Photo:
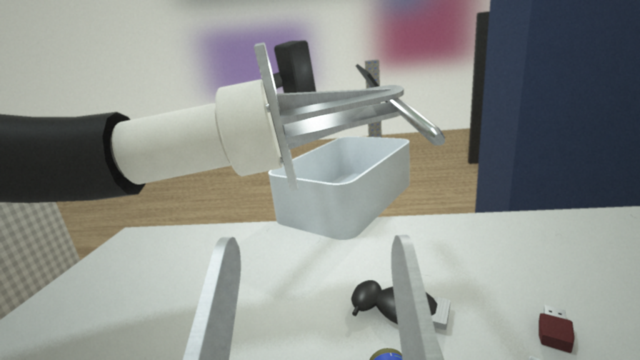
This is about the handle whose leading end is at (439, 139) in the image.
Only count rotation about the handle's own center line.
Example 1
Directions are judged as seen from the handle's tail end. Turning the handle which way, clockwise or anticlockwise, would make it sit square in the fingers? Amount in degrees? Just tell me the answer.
Anticlockwise, 30°

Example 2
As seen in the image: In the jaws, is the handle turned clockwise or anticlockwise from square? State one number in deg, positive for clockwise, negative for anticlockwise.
-30

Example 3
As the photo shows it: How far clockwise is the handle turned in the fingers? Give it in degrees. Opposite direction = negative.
-30

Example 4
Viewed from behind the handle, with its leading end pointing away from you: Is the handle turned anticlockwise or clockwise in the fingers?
Clockwise
